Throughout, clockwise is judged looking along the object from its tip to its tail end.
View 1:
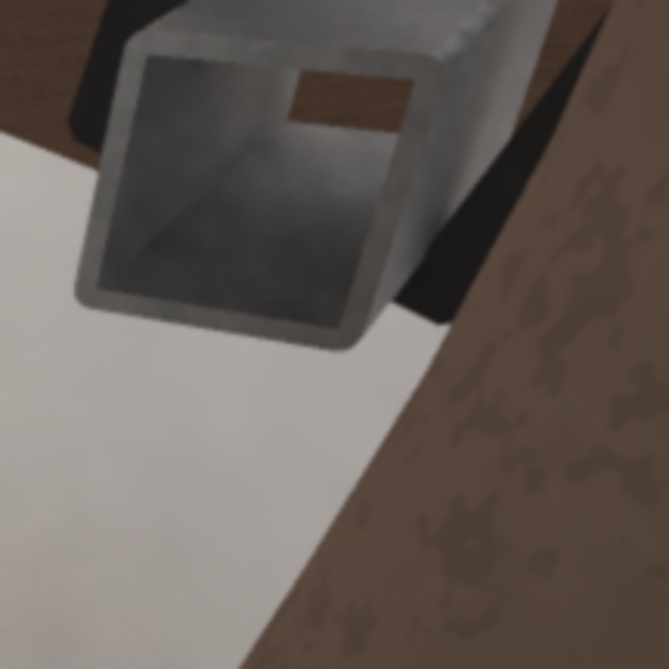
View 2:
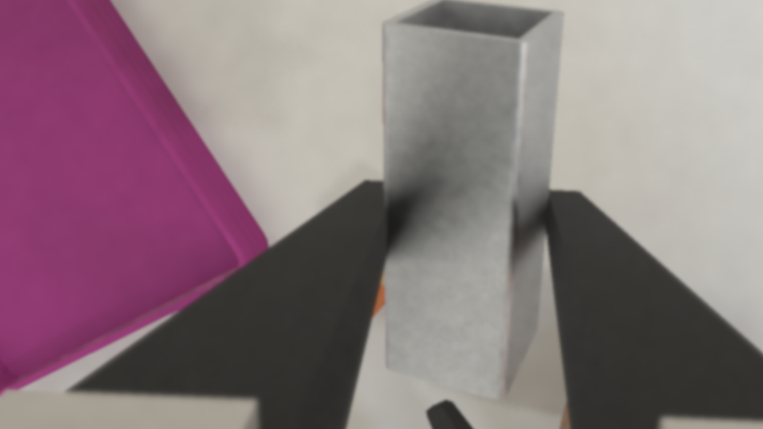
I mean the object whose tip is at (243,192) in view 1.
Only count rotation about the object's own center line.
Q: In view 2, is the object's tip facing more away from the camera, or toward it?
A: Away
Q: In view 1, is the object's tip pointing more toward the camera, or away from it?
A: Toward
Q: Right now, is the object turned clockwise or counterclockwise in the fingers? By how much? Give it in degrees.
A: 19 deg counterclockwise
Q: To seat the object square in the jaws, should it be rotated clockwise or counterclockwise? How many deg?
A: 19 deg clockwise
